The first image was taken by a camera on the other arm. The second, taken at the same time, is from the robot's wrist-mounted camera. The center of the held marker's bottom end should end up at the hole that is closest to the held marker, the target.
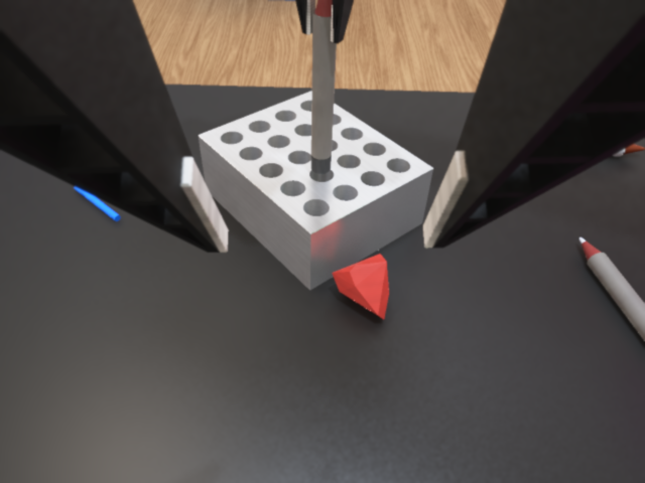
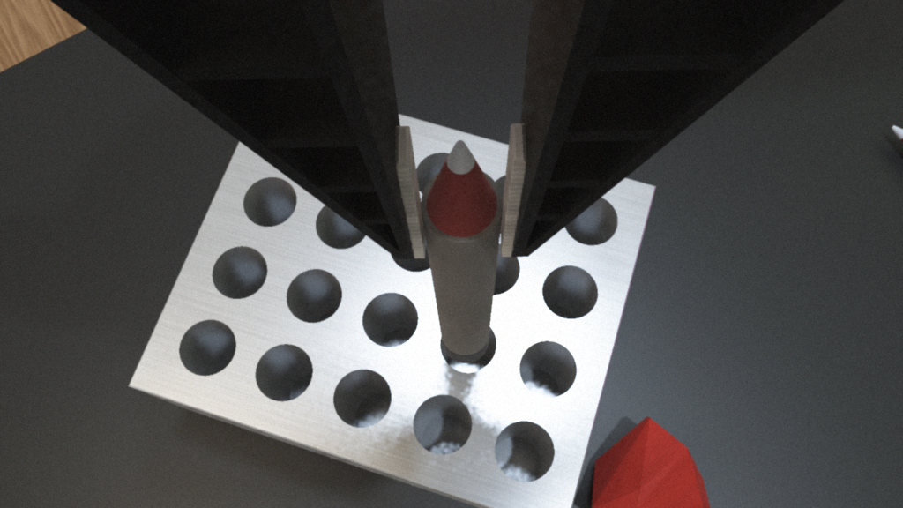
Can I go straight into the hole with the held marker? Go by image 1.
Yes. It's lined up and straight, so slide it straight in.
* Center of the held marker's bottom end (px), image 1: [320, 169]
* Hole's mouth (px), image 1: [321, 174]
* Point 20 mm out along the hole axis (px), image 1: [322, 144]
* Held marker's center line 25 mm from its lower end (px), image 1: [321, 130]
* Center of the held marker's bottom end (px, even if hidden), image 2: [465, 340]
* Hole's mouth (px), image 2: [468, 344]
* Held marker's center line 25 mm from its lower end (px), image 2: [464, 315]
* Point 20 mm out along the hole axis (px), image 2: [468, 324]
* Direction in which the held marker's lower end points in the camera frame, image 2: [0.01, 0.33, 0.95]
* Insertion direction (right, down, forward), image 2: [0.01, 0.33, 0.95]
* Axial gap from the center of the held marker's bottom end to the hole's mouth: 3.4 mm
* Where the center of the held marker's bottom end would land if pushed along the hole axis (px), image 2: [465, 343]
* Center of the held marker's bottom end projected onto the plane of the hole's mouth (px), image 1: [320, 174]
